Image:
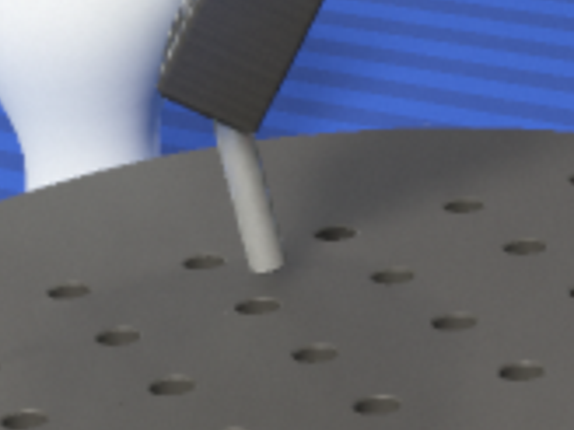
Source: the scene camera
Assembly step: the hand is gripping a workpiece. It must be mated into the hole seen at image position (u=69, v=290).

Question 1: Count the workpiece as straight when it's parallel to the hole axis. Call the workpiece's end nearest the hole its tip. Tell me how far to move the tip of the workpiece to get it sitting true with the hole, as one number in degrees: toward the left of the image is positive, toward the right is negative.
9°

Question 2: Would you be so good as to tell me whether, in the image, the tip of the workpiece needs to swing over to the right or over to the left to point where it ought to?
It needs to swing 9° over to the left.

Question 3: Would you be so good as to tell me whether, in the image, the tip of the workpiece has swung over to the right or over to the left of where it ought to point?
It has swung 9° over to the right.

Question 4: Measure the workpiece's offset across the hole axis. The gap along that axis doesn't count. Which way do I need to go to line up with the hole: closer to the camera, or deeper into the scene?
Deeper into the scene.

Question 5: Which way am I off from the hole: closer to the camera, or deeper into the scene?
Closer to the camera.

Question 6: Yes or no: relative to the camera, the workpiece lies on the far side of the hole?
No

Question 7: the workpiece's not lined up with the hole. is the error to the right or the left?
to the right
